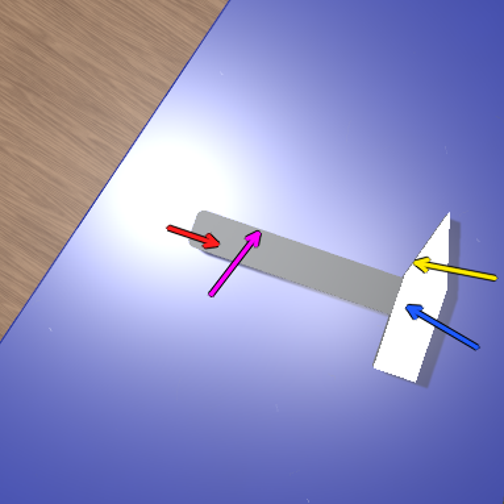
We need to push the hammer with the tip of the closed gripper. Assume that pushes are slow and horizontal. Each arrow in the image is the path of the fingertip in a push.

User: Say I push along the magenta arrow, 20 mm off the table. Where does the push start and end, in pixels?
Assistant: From [211, 294] to [258, 233]

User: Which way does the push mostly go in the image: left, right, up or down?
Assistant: up

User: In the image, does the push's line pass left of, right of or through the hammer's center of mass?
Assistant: Left of it

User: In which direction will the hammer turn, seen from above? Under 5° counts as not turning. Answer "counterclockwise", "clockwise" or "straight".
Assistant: clockwise
